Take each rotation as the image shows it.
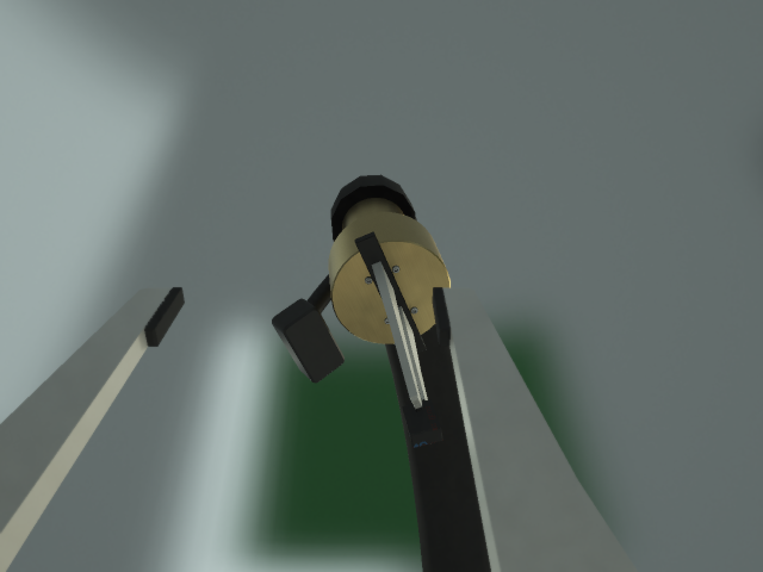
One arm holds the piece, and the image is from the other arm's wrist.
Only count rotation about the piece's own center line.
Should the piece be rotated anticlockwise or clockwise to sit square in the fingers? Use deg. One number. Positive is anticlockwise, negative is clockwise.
10.6
